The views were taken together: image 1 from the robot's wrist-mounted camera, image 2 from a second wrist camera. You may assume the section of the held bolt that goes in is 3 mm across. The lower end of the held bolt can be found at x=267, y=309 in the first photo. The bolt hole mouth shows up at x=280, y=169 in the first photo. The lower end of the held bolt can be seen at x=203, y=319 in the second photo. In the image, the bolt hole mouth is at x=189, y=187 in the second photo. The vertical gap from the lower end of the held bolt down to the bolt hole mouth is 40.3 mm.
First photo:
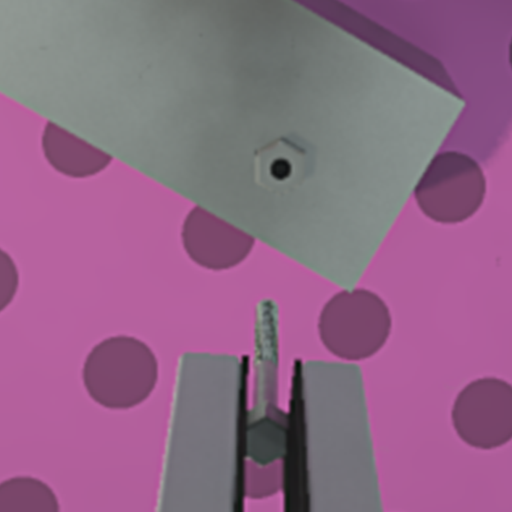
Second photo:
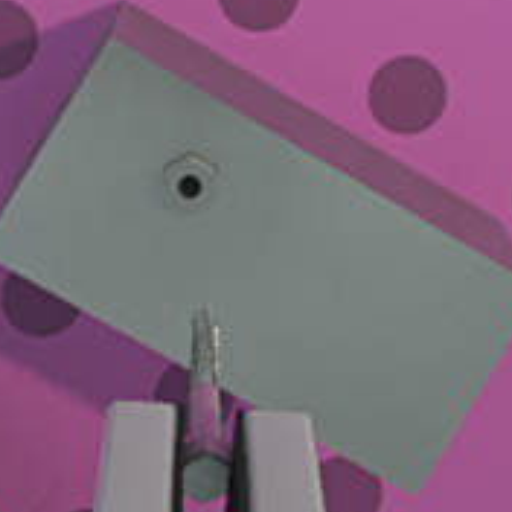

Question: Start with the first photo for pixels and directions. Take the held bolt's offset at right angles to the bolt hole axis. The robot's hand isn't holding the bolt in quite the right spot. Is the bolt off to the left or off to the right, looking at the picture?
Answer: It's off to the left.
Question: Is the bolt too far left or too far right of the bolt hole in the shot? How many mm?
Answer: Left, 2 mm
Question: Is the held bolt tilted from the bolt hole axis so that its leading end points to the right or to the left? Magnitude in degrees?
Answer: 1° right
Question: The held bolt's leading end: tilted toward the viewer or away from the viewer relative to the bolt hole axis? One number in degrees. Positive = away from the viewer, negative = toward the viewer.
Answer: 1
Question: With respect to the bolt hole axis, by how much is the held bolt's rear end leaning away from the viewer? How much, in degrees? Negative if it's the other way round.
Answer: -1
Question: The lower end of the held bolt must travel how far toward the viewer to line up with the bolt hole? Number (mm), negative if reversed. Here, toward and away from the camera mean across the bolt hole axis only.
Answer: 1
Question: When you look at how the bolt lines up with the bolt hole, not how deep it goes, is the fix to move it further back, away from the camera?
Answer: No
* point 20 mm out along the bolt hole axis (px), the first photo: x=282, y=223
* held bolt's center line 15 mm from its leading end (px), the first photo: x=265, y=379
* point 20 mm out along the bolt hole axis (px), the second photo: x=187, y=249
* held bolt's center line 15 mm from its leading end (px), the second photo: x=204, y=403
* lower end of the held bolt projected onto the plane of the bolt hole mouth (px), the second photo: x=204, y=176
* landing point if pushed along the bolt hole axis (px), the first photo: x=267, y=178
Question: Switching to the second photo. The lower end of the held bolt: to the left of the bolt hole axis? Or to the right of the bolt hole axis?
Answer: right
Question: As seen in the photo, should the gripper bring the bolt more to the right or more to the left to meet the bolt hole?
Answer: It should bring it more to the left.
